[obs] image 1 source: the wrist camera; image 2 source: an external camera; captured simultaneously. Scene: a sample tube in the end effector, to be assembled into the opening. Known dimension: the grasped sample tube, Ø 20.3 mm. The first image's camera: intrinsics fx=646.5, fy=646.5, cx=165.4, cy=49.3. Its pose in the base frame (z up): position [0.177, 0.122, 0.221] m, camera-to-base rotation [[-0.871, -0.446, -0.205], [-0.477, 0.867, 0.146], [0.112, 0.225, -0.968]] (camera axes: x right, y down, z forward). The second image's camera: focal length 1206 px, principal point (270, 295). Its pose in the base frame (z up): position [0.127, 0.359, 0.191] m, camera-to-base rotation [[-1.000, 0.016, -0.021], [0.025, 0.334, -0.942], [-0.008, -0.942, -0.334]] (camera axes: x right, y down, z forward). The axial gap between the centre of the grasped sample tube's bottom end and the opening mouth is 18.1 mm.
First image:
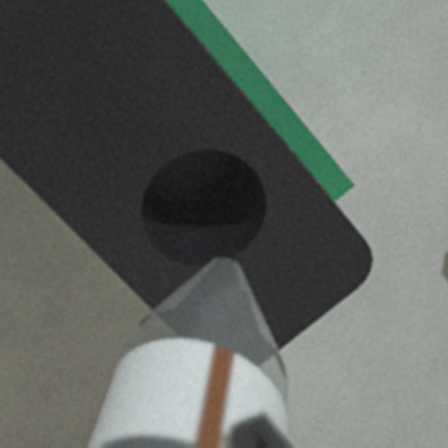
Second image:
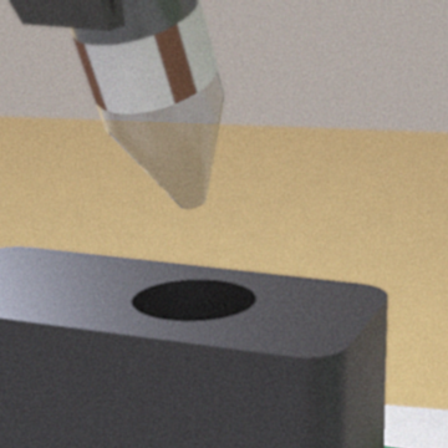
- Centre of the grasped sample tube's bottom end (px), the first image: (224, 271)
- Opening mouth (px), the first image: (204, 209)
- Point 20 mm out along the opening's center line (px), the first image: (228, 273)
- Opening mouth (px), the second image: (194, 299)
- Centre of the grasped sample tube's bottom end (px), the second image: (192, 200)
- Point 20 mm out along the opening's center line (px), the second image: (190, 189)
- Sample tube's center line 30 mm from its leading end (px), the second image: (143, 42)
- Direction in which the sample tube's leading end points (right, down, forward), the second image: [0.22, 0.78, 0.59]
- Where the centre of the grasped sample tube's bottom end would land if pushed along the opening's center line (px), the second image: (196, 300)
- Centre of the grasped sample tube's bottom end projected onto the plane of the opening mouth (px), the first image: (203, 213)

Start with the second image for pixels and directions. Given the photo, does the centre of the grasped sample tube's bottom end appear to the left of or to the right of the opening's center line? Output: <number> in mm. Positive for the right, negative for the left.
0.3

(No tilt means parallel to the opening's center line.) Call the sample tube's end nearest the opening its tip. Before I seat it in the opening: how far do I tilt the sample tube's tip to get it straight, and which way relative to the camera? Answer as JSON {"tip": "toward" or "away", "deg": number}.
{"tip": "toward", "deg": 17}

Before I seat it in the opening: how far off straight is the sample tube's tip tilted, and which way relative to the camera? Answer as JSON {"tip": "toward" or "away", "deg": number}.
{"tip": "away", "deg": 17}

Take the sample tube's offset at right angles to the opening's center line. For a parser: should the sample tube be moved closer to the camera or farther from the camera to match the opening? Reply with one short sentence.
It should be moved farther from the camera.

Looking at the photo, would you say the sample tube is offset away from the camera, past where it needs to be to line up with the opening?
No

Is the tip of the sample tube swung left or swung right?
It's swung right.
